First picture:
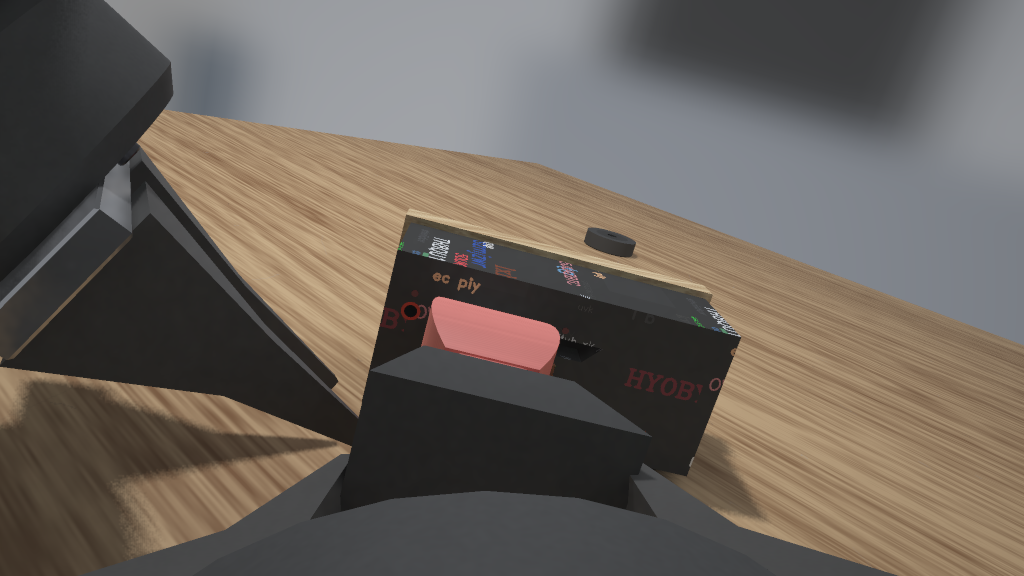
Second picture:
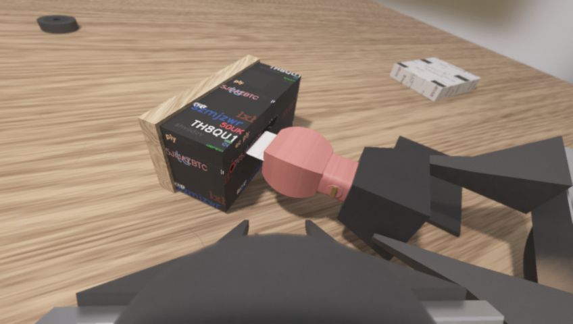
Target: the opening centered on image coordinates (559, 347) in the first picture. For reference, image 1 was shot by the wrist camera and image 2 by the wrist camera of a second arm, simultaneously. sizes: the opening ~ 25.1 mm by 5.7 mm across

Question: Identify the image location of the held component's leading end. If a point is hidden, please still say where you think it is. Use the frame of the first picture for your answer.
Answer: (484, 326)
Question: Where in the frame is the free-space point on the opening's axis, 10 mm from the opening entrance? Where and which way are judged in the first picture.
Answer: (563, 361)
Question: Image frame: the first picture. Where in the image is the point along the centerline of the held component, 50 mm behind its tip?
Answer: (483, 404)
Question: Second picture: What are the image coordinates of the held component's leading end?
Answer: (255, 144)
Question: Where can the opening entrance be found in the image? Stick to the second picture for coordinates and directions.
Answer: (269, 126)
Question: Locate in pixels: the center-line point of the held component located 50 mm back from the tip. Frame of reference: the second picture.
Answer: (336, 176)
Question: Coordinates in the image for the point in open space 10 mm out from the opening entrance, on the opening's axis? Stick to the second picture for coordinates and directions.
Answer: (283, 131)
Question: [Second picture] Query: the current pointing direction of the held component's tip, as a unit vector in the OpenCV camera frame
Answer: [-0.91, -0.36, 0.21]
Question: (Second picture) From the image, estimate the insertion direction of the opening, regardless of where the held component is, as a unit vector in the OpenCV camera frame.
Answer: [-0.91, -0.36, 0.21]
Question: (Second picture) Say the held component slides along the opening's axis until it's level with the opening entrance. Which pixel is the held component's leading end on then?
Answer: (252, 143)
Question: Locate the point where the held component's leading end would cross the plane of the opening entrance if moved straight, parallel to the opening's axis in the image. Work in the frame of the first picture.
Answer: (484, 323)
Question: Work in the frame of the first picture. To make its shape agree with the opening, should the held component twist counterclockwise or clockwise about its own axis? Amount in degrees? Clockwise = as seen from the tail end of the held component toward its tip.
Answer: 0°
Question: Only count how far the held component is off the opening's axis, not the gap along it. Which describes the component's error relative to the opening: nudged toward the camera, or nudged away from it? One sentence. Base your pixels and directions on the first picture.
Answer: It's nudged toward the camera.
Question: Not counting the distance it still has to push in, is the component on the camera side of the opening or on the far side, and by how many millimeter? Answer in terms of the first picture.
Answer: On the camera side, 11 mm.
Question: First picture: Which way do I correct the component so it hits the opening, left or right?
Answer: right
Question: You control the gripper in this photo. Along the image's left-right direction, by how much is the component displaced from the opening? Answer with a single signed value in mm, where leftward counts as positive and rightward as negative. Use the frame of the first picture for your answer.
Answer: +21 mm
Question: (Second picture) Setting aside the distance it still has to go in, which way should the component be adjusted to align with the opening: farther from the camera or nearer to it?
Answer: Farther
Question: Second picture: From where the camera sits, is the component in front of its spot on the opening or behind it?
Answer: in front
